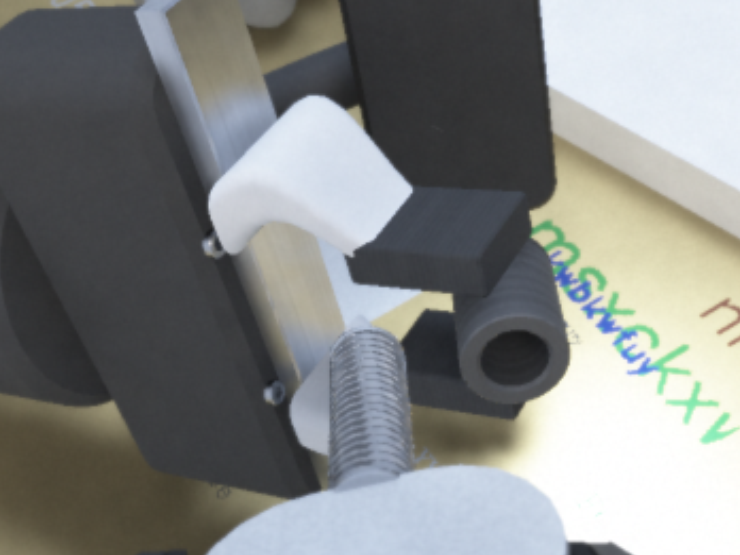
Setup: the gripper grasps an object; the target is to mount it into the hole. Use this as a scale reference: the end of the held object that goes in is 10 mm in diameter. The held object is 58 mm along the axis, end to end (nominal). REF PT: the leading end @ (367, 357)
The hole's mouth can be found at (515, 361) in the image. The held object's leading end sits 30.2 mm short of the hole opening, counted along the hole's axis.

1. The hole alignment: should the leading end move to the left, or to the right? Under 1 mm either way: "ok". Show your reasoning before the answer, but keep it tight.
Leading end at (367, 357), hole at (515, 361)
Gap along the axis ≈ 30.2 mm
Pushed straight in, it lands at (365, 234)
Its miss has a component of 136.4 px to the left
Scale that way ≈ 6.49 px/mm
Offset = 136.4 / 6.49 = 21.0 mm
So: right

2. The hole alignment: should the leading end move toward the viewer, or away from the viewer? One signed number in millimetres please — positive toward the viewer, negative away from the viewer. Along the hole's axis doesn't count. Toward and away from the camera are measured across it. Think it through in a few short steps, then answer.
Leading end at (367, 357), hole at (515, 361)
Gap along the axis ≈ 30.2 mm
Pushed straight in, it lands at (365, 234)
Its miss has a component of 143.5 px toward the viewer
Scale that way ≈ 5.47 px/mm
Offset = 143.5 / 5.47 = 26.2 mm
So: -26.2

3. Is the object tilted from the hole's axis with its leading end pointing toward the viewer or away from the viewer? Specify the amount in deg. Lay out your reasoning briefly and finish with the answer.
If it were straight, the object would be seen about 36° from end-on
It's seen about 31° from end-on
Its tail end leans 36 - 31 = 5° toward the viewer, so its leading end points away from the viewer
So: away, 5°

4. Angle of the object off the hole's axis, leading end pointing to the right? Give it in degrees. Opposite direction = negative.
-1
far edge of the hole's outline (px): (516, 388)
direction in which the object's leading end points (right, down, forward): [-0.03, -0.64, 0.77]
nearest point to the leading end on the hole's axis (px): (536, 488)
